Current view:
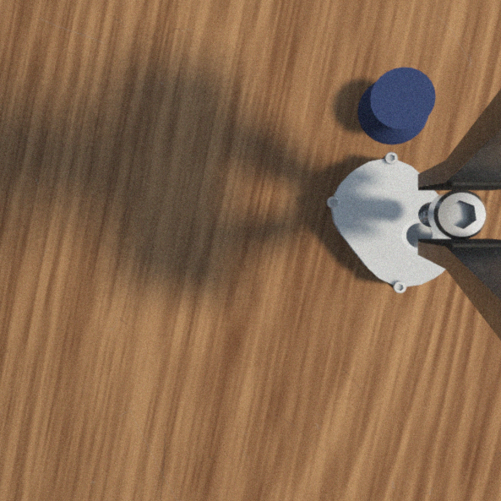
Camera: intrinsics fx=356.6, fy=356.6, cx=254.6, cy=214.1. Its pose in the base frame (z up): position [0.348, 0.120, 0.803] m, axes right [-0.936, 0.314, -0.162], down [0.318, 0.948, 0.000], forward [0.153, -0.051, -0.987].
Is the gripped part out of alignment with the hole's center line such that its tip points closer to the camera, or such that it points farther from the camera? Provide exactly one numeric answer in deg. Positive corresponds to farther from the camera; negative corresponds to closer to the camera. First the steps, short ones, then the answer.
If it were straight, the gripped part would be seen about 17° from end-on
It's seen about 17° from end-on
Its back end leans 17 - 17 = 0°
So: 0

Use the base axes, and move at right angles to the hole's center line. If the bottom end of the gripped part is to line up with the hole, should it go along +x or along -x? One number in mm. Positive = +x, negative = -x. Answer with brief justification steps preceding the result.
Move down in the image ≈ 8.9 mm, along [0.41, 0.91, 0.00]
Move farther from the camera ≈ 0.6 mm, along [-0.91, 0.41, 0.00]
x: 8.9 × 0.41 + 0.6 × -0.91 = 3.1 mm
So: +3.1

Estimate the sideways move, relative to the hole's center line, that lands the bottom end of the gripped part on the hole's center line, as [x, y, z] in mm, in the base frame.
[3.1, 8.4, 0.0]

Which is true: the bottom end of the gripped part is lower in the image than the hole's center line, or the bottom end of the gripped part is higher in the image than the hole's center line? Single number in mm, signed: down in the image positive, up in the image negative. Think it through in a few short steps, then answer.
Tip at [431, 214], hole at [419, 235]
Gap along the axis ≈ 13.7 mm
Pushed straight in, it lands at [420, 214]
Its miss has a component of 21.0 px up in the image
Scale that way ≈ 2.36 px/mm
Offset = 21.0 / 2.36 = 8.9 mm
So: -8.9

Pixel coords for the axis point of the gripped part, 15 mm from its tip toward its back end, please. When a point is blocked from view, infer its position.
[445, 214]

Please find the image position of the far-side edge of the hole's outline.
[433, 237]

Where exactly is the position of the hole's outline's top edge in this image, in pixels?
[421, 223]

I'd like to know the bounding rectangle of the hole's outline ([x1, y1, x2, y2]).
[406, 223, 433, 248]

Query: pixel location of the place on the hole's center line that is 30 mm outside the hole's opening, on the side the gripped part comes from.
[445, 240]

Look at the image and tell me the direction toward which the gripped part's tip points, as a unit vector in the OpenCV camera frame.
[0.16, 0.00, 0.99]
